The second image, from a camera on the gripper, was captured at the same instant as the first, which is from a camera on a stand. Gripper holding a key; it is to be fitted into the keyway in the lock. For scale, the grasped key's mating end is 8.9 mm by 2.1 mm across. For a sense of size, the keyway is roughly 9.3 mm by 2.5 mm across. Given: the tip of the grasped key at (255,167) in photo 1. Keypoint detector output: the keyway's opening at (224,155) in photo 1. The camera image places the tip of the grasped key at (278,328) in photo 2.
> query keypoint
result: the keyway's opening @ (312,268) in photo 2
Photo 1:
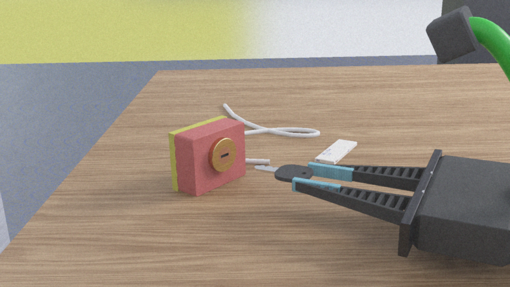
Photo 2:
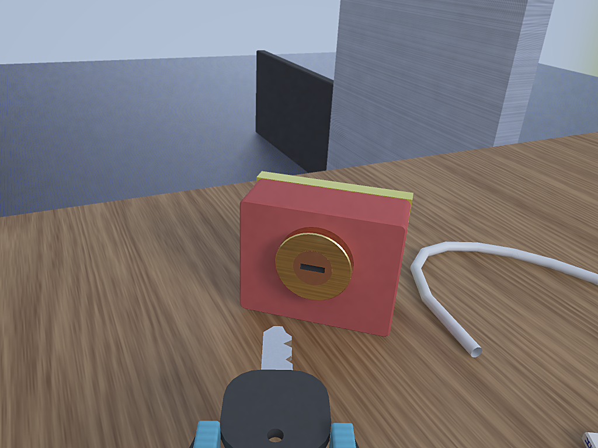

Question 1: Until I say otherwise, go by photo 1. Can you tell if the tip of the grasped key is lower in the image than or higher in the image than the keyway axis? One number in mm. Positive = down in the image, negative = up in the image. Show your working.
Leading end at (255,167), keyway at (224,155)
Gap along the axis ≈ 36.5 mm
Pushed straight in, it lands at (222,157)
Its miss has a component of 2.5 px down in the image
Scale that way ≈ 1.19 px/mm
Offset = 2.5 / 1.19 = 2.1 mm
=> 2.1

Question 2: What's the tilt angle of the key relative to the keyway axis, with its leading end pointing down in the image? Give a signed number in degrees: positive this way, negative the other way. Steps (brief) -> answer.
Leading end at (255,167)
30 mm back along its center line: (289,172)
If it were straight, that would be at (284,176)
The difference has a component of 4.9 px up in the image
At about 1.3 px/mm, that's 4.9 / 1.3 = 3.8 mm
Its rear end leans asin(3.8 / 30) = 7° that way, so its leading end points down in the image
=> 7

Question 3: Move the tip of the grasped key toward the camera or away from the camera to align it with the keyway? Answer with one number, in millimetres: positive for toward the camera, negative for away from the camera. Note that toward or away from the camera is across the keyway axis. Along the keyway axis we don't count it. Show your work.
Photo 1: leading end at (255,167), keyway at (224,155)
Photo 2: leading end at (278,328), keyway at (312,268)
Let g be the gap along the axis, d the offset away from photo 1's camera, and s the offset downward in photo 1
s ≈ 2.1 mm
In photo 1 it looks 26.0 mm out along the axis: 0.75 g + 0.66 d = 26.0
In photo 2 it looks -2.4 mm across the axis (right is positive): 0.98 d - 0.21 s = -2.4
Solving: g = 36.4 mm, d = -2.0 mm
=> -2.0

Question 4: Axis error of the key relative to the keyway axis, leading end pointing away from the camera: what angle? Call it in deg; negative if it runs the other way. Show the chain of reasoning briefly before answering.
If it were straight, the key would be seen about 52° from end-on
It's seen about 66° from end-on
Its rear end leans 66 - 52 = 14° away from the camera, so its leading end points toward the camera
=> -14

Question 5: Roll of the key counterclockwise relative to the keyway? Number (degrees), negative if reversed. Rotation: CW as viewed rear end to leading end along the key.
1
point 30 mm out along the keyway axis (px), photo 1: (251,163)
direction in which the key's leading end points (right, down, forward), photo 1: [-0.90, -0.12, 0.42]
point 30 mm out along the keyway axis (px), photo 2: (292,316)
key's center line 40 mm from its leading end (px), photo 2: (275,433)
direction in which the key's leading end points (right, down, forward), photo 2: [-0.01, -0.46, 0.89]
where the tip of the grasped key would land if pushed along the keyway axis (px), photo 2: (305,268)
